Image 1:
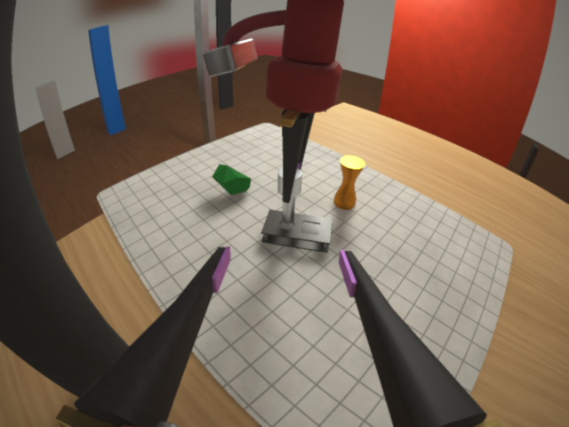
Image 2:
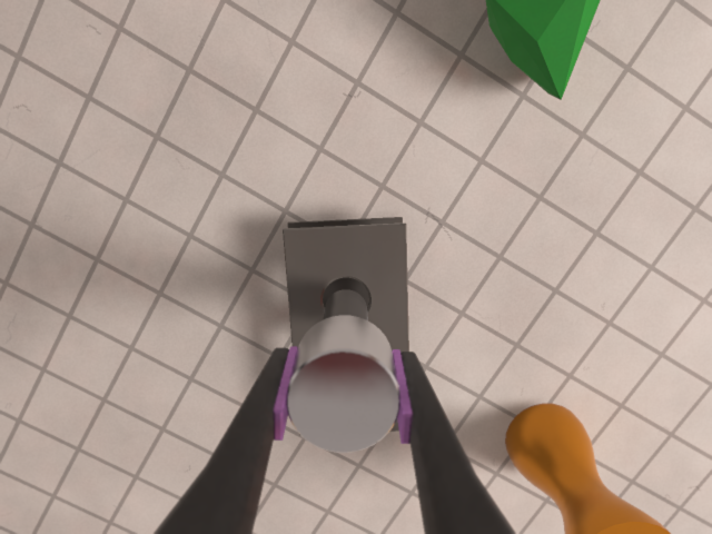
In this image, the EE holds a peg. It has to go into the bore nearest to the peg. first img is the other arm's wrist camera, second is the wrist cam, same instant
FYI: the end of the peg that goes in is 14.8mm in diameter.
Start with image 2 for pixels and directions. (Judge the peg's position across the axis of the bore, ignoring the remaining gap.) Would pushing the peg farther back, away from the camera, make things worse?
Yes
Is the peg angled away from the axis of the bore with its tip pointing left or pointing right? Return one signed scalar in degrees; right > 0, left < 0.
0
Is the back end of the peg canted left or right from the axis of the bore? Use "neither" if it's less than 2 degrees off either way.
neither
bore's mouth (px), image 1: x=286, y=224
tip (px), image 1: x=288, y=219
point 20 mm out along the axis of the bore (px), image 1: x=287, y=211
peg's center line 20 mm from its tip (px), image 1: x=288, y=206
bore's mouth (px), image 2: x=345, y=300
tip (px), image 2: x=346, y=309
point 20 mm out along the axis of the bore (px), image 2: x=345, y=319
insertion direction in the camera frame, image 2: [-0.01, -0.24, 0.97]
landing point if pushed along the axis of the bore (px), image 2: x=346, y=303
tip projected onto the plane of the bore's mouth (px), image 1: x=287, y=224
